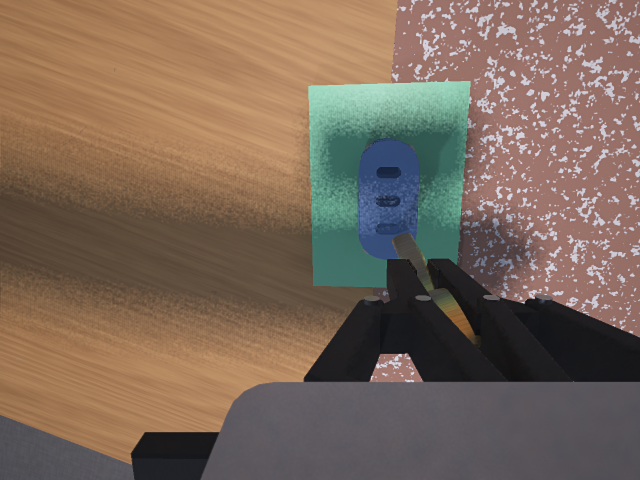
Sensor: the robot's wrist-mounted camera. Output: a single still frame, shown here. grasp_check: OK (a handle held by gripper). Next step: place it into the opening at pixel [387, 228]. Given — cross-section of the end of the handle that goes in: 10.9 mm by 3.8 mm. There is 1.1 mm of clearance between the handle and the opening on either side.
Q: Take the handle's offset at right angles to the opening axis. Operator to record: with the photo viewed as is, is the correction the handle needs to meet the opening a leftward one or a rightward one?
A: Leftward
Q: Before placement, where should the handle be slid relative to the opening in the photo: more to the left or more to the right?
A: It should be slid more to the left.
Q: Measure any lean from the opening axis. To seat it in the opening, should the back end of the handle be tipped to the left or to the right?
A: left
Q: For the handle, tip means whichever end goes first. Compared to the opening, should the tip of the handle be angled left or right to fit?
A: Right.
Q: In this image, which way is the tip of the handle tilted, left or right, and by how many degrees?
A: Left, 4 degrees
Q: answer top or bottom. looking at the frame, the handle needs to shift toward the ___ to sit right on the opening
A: top
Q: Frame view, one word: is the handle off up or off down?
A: down
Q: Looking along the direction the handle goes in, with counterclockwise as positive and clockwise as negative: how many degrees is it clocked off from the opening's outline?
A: 24°
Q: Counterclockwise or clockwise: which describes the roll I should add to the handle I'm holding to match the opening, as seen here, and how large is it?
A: Clockwise, 24°.
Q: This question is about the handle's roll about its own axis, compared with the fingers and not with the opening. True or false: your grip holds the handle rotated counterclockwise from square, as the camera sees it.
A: True
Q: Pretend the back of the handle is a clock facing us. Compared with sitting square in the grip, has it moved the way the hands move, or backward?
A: It has moved backward, 24°.
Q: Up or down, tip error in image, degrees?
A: Up 3°
